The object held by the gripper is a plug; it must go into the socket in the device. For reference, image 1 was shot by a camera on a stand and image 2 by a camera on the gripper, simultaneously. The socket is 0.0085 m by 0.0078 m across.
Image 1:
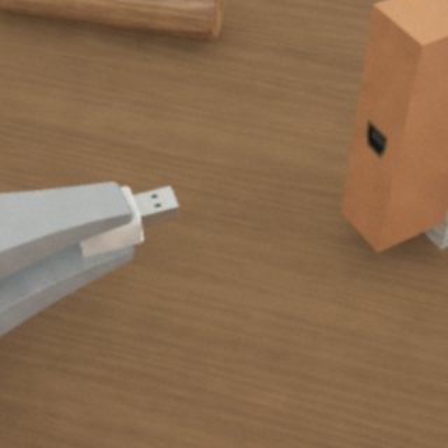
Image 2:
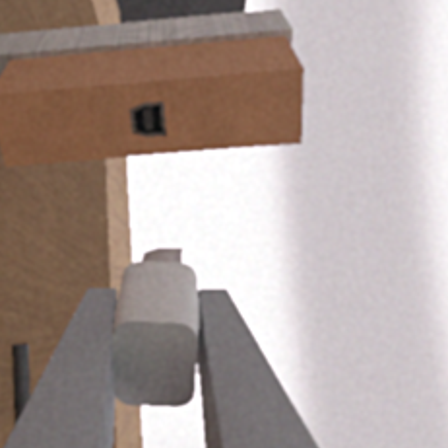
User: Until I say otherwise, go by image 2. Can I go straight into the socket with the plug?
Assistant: Not yet. Swing the plug's tail end 2° to the right and 10° further from the camera, pivoting on its leading end. Turn it 6° anticlockwise, as seen from its tail end. Move the plug 0.004 m to the left and 0.003 m further from the camera. Then guide it straight in.
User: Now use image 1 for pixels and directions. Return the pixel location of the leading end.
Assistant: x=175, y=203
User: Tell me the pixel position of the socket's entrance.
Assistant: x=376, y=140
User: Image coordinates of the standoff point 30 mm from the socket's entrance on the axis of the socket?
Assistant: x=297, y=171
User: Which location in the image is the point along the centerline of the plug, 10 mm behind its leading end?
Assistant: x=142, y=212
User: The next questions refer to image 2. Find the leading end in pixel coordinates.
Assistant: x=162, y=266
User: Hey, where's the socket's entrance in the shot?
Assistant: x=148, y=120
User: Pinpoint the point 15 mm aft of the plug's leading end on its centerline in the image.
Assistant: x=159, y=309
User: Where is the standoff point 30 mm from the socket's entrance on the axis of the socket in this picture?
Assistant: x=145, y=170
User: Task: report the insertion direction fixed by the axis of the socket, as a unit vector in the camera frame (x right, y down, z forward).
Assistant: [0.02, -0.51, 0.86]
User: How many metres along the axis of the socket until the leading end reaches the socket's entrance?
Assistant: 0.071 m
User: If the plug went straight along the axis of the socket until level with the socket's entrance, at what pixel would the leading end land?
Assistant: x=162, y=111
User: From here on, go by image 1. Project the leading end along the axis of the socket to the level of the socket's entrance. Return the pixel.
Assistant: x=373, y=126
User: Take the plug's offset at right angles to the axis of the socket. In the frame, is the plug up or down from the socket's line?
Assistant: It's up from the line in the frame.
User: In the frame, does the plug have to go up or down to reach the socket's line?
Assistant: It has to go down in the frame.
